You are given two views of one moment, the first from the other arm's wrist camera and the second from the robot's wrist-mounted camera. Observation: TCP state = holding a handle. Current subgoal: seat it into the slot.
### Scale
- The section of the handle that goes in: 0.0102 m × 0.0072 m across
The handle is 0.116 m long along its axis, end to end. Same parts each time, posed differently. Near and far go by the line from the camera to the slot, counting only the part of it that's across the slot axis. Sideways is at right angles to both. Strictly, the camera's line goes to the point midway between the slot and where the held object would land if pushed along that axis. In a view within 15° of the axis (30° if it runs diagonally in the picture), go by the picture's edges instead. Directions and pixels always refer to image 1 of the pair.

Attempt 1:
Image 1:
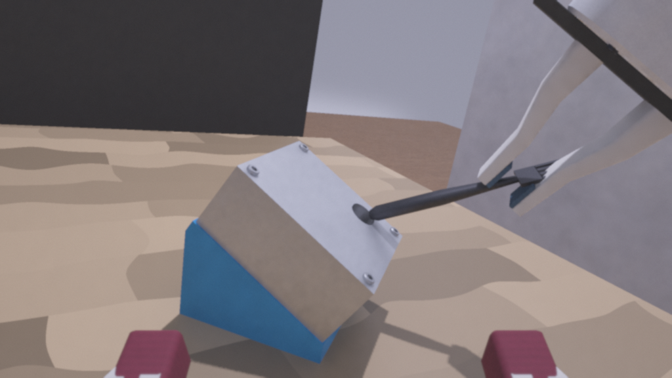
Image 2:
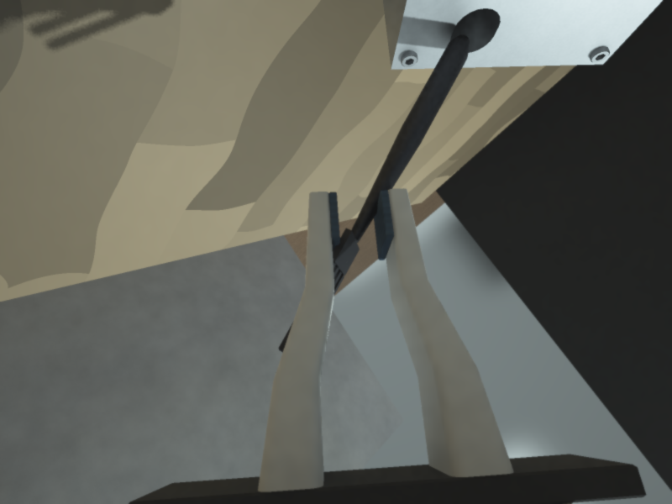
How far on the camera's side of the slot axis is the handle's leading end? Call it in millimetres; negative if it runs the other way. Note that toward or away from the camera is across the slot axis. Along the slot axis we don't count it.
-3
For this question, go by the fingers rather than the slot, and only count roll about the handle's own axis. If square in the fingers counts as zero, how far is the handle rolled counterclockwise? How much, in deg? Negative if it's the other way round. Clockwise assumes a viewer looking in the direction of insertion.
14
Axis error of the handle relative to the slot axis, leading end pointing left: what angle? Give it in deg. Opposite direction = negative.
32
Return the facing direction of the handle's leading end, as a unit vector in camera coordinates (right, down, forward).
[-0.93, 0.25, 0.26]

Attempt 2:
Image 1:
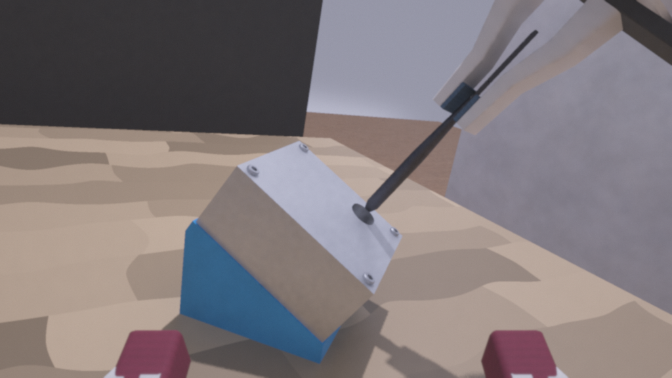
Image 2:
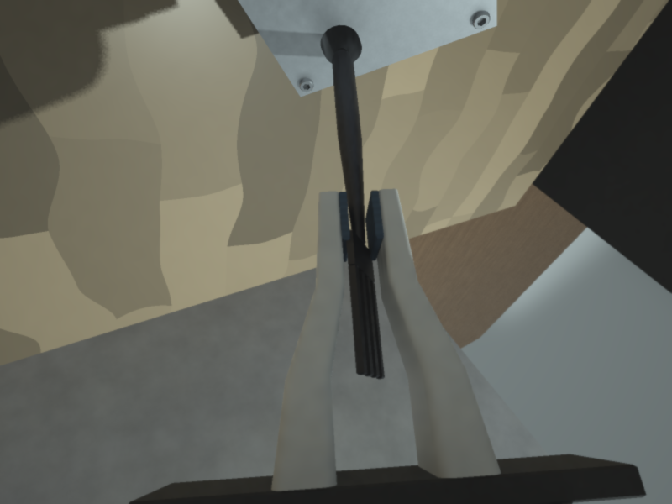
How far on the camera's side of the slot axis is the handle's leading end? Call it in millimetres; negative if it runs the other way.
0
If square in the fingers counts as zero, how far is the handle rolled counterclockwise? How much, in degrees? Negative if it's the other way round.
23
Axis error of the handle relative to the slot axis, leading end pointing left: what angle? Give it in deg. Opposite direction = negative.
0
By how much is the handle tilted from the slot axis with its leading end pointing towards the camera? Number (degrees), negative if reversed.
0
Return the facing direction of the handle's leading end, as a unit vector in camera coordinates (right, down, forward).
[-0.61, 0.69, 0.39]

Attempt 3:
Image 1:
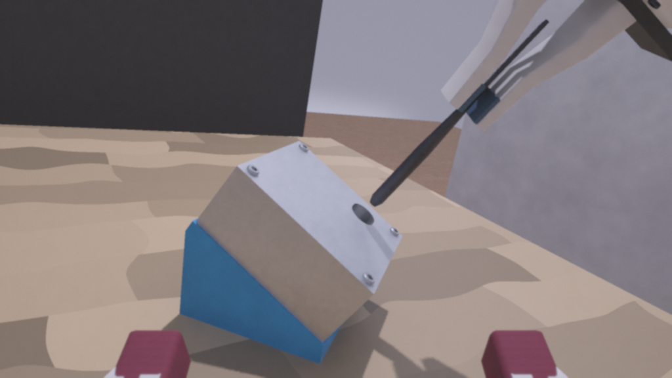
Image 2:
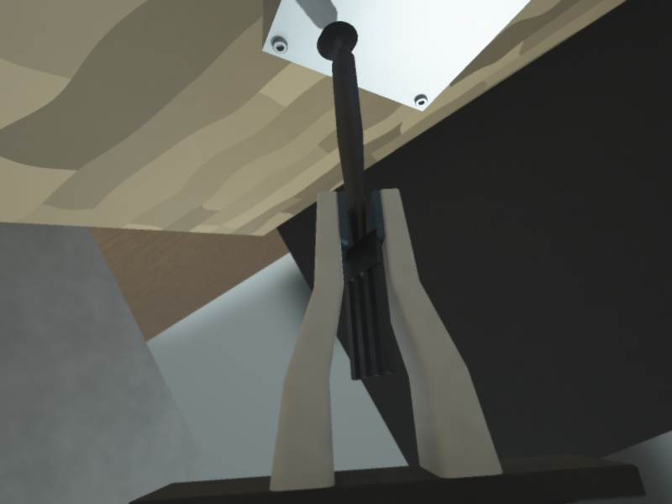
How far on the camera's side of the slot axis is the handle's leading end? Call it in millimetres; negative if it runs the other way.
3
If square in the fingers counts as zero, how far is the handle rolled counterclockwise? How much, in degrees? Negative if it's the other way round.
-26
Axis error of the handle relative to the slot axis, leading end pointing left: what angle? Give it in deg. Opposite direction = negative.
0
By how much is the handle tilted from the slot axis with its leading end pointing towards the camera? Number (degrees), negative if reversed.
0
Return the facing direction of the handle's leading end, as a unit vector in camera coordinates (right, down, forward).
[-0.61, 0.69, 0.39]
